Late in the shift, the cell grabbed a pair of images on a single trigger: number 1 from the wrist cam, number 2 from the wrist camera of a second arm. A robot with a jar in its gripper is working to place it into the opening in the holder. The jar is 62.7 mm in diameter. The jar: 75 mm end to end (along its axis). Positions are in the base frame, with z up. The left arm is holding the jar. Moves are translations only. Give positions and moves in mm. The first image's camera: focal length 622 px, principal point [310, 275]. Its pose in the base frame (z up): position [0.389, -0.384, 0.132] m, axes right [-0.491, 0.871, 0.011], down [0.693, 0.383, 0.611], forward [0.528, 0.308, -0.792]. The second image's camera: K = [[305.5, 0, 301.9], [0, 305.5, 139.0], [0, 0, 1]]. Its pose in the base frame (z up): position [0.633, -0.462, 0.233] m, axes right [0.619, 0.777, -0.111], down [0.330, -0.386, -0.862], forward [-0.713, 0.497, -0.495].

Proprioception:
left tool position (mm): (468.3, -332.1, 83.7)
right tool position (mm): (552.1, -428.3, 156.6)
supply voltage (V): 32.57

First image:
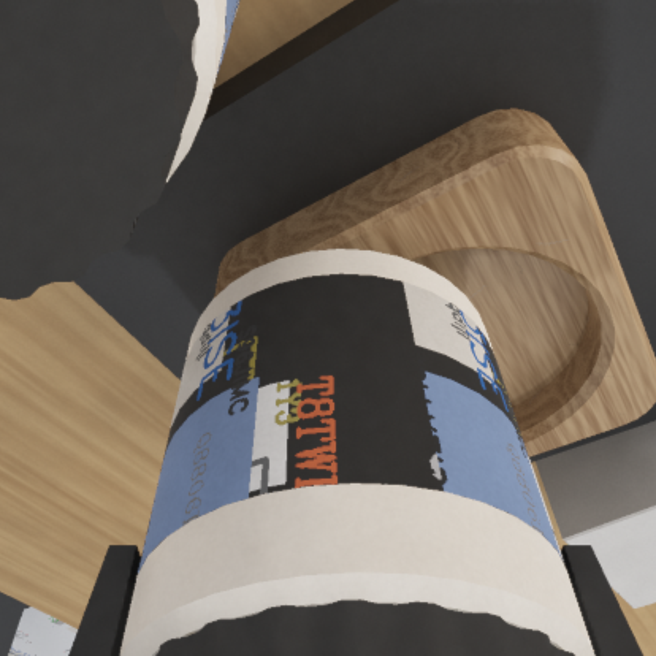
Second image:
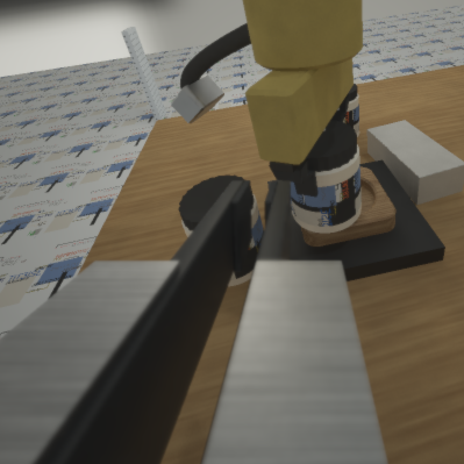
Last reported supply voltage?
32.57 V
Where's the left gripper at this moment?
(468.3, -332.1, 83.7)
